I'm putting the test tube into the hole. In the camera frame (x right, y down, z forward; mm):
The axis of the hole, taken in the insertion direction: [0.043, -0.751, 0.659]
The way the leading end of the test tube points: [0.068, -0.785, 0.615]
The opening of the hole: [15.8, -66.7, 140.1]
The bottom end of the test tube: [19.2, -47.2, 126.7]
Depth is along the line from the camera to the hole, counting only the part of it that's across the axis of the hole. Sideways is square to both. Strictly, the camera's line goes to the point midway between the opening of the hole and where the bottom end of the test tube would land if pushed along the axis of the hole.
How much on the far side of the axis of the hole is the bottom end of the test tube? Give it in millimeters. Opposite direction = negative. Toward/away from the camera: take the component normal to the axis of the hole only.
3.6

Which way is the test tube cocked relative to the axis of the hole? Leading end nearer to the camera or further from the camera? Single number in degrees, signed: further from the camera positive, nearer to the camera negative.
-2.8

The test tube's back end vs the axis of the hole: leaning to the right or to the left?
Left

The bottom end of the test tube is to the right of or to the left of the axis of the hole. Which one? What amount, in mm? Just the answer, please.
Right, 3.8 mm
